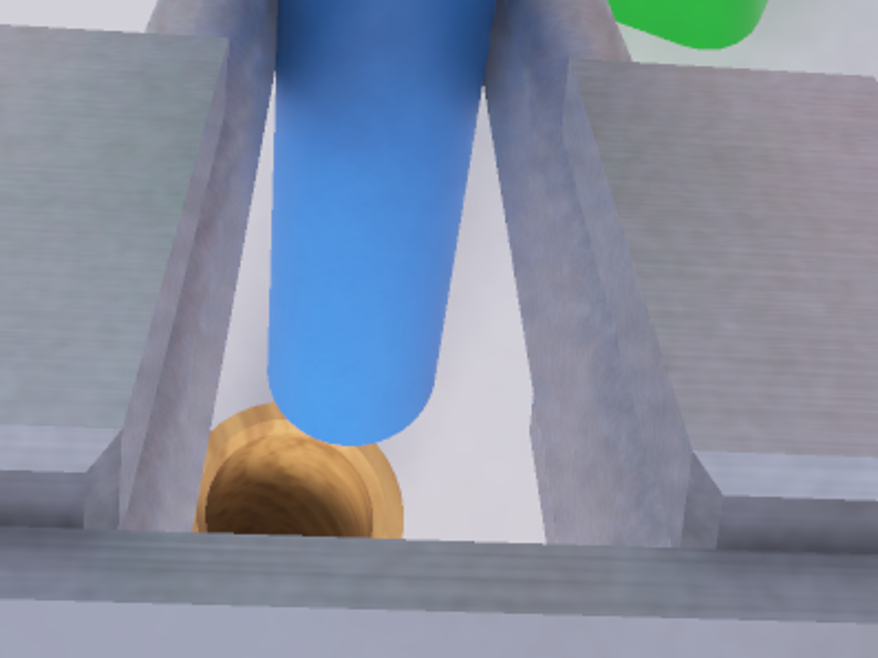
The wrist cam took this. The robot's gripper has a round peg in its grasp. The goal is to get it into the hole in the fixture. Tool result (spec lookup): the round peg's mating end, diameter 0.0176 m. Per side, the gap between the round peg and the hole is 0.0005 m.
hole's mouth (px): [292, 509]
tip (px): [352, 366]
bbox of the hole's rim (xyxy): [207, 428, 375, 596]
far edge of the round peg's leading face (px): [381, 298]
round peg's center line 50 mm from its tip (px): [382, 47]
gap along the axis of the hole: 19.8 mm
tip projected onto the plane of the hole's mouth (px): [313, 455]
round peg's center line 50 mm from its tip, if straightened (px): [482, 65]
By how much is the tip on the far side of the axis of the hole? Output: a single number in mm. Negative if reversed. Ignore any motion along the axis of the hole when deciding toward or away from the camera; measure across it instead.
6.6
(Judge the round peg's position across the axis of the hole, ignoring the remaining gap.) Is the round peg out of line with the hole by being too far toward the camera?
No
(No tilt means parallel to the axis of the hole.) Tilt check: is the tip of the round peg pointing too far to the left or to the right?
right
